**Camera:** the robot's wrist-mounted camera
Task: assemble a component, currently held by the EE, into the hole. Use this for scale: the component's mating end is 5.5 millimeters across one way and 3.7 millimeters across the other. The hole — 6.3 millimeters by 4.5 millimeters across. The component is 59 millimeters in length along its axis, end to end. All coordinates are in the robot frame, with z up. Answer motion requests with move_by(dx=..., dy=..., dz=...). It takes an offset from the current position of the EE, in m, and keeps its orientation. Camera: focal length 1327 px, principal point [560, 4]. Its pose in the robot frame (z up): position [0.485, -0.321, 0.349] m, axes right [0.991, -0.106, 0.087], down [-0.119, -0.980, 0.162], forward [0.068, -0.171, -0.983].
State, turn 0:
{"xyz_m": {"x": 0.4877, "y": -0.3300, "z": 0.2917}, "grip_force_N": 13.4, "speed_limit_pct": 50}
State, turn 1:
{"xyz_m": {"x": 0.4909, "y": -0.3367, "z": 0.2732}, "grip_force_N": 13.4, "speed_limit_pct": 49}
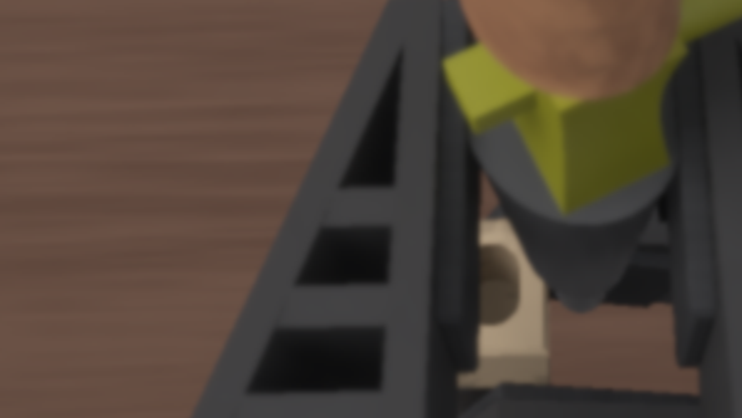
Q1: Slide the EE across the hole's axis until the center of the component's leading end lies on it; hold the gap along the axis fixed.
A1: move_by(dx=-0.0063, dy=0.0004, dz=-0.0004)
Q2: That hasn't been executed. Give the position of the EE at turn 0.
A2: {"x": 0.4877, "y": -0.3300, "z": 0.2917}
